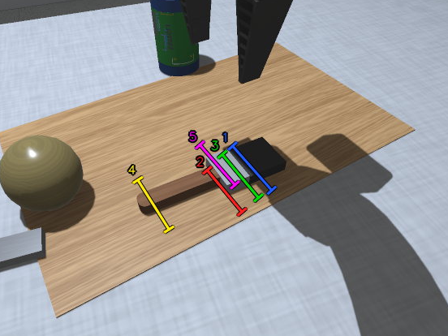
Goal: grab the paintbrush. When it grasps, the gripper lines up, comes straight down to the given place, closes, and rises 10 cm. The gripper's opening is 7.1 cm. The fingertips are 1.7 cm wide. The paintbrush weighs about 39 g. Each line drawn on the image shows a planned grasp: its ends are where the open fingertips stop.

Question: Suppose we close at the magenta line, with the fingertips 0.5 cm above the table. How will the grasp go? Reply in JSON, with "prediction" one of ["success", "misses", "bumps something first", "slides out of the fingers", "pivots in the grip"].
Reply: {"prediction": "bumps something first"}
